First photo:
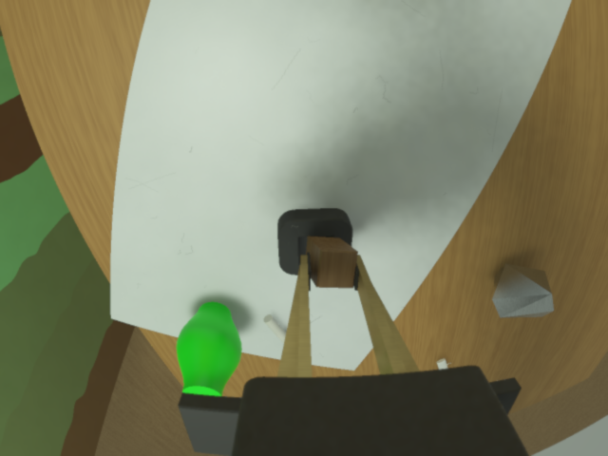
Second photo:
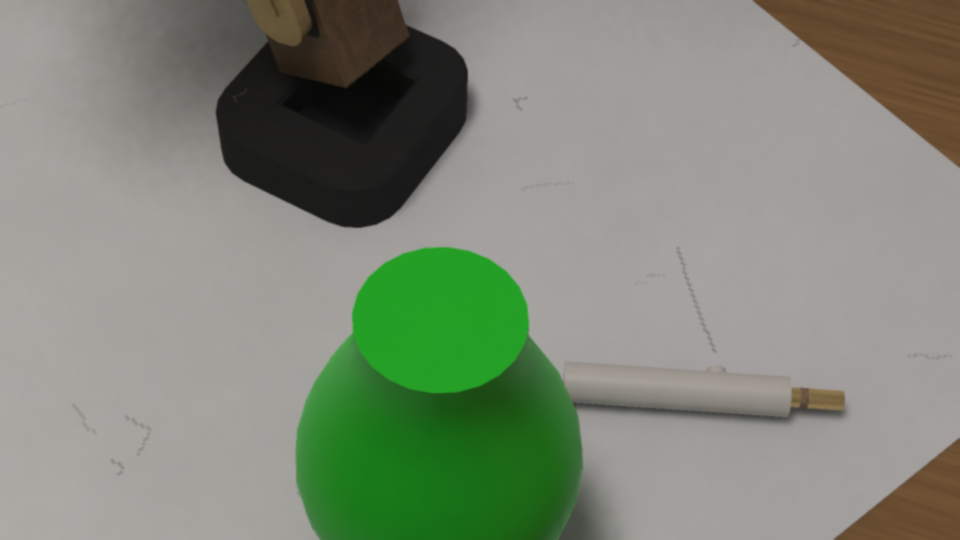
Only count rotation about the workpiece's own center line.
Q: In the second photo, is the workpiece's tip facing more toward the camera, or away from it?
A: away
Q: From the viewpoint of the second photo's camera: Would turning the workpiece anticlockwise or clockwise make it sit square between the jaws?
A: anticlockwise
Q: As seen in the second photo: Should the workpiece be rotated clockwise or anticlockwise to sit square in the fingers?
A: anticlockwise
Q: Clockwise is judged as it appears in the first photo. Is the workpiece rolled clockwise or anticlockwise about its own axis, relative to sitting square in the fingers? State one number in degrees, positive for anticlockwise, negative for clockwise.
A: -5.3
